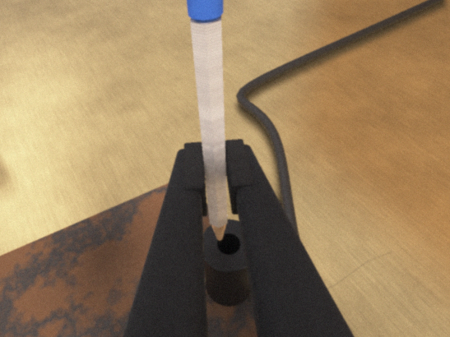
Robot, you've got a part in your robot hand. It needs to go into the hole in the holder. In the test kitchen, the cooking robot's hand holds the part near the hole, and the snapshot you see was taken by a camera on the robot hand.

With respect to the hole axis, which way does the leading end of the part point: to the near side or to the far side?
Near side
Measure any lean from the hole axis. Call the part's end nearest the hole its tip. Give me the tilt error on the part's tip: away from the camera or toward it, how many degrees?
Toward the camera, 5°
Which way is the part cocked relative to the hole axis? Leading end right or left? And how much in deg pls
Right, 1°
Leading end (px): (220, 243)
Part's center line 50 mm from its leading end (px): (214, 148)
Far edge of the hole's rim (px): (228, 233)
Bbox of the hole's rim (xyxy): [217, 233, 240, 254]
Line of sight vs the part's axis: 32°
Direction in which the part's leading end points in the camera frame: [0.06, 0.69, 0.72]
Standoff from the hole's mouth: 1.1 mm
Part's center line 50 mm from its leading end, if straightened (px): (216, 159)
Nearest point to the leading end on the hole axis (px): (228, 242)
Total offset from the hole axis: 3.4 mm
